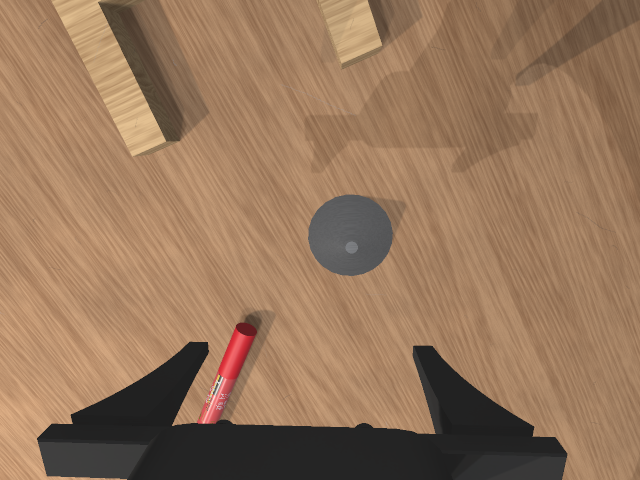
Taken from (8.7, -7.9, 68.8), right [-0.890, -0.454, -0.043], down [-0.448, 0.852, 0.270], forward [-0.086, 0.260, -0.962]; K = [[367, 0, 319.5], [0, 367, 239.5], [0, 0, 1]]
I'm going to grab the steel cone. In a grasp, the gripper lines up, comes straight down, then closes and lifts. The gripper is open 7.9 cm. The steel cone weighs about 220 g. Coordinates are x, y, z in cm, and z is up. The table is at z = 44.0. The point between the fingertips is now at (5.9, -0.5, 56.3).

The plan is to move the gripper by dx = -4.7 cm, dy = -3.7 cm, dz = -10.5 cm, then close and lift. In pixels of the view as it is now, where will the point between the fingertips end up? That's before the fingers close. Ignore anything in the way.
(411, 245)

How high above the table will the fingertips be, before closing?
1.8 cm

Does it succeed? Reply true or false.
false

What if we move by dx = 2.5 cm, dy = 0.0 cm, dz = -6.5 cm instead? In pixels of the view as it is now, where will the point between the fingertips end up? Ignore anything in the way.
(277, 264)

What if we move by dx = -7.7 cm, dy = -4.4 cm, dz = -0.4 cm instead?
(539, 338)

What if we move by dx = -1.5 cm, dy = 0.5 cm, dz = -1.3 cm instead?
(336, 355)

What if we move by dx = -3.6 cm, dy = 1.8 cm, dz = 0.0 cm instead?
(369, 419)
